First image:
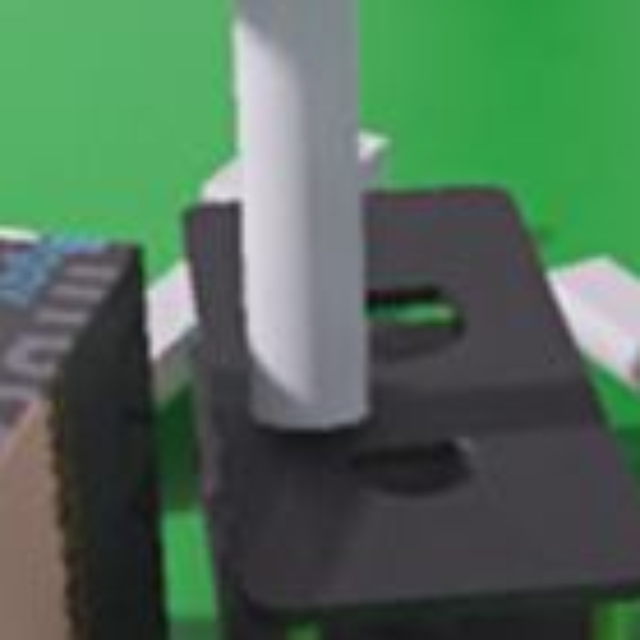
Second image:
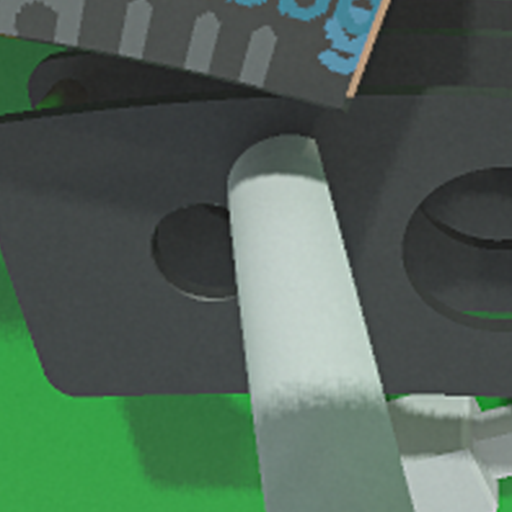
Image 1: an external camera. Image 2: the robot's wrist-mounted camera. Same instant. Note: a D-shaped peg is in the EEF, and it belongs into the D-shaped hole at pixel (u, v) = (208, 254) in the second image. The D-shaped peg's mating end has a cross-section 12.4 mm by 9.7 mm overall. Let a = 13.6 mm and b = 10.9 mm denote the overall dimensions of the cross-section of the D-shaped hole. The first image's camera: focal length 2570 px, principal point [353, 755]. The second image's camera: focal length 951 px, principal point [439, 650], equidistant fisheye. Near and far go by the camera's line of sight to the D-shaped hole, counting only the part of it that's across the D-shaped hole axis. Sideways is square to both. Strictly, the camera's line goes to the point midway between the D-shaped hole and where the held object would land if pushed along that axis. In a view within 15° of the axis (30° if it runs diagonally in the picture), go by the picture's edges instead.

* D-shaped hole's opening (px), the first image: [412, 462]
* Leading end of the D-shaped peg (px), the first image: [309, 414]
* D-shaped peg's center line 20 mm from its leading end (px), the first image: [303, 228]
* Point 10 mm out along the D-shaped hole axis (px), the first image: [413, 377]
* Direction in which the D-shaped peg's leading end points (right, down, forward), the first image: [0.03, 0.92, 0.38]
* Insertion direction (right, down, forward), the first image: [0.01, 0.81, 0.59]
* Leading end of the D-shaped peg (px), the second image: [285, 183]
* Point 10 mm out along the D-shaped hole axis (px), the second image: [189, 304]
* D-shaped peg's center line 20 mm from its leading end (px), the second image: [306, 287]
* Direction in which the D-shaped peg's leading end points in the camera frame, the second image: [-0.21, -0.83, 0.51]
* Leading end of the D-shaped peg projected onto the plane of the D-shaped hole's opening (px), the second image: [286, 179]
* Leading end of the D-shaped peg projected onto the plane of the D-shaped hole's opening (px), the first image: [309, 422]
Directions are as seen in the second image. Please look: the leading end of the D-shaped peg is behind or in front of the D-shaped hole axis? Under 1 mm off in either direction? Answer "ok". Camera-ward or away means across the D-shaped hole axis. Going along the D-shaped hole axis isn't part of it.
In front
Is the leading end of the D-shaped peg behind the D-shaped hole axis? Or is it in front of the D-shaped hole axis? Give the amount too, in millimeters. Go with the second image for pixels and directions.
In front, 12.9 mm
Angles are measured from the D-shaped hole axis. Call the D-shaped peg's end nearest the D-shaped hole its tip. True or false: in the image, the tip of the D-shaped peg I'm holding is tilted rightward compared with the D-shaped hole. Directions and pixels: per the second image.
False
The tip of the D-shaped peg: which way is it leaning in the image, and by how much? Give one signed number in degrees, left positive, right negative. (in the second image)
13.2°
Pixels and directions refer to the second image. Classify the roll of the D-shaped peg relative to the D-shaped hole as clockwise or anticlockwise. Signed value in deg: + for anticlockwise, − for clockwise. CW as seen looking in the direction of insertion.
0.0
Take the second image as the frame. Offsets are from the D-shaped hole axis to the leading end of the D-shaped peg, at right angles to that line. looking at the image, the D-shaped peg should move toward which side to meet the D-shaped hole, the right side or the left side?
the left side
